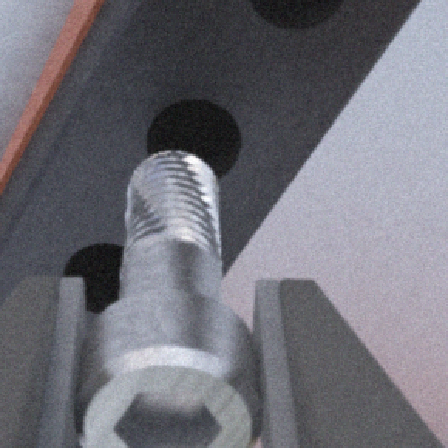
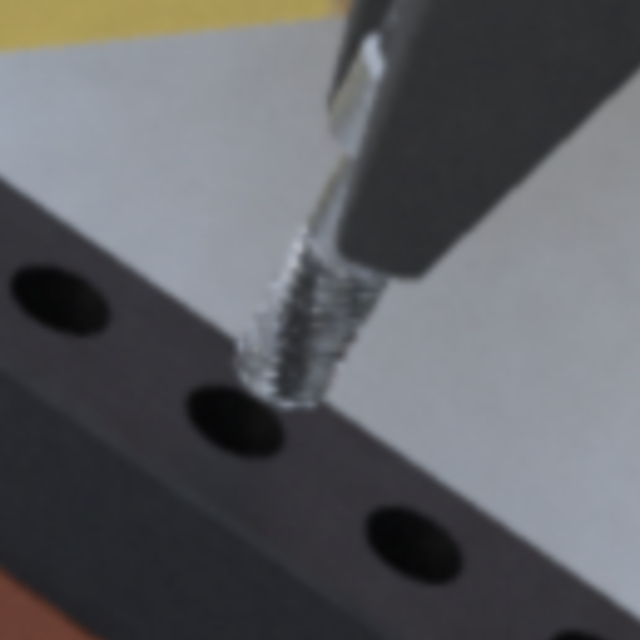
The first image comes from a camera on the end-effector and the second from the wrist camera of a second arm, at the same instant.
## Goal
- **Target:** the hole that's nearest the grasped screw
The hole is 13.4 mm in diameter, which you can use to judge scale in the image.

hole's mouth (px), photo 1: (193, 143)
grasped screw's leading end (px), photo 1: (173, 188)
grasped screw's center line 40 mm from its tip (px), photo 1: (168, 386)
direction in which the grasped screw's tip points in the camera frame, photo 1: [0.00, -0.60, 0.80]
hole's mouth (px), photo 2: (235, 421)
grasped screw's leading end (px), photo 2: (278, 377)
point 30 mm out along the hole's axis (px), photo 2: (335, 234)
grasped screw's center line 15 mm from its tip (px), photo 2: (329, 284)
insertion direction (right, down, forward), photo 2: [-0.41, 0.72, 0.56]
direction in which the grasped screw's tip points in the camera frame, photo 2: [-0.41, 0.71, 0.56]
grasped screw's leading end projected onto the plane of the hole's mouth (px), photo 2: (245, 439)
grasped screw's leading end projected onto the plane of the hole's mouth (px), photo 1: (173, 151)

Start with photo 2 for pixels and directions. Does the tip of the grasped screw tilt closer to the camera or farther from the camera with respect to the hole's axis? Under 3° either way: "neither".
neither

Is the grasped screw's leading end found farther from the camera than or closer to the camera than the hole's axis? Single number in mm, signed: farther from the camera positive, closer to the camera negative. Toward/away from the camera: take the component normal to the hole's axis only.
-2.3
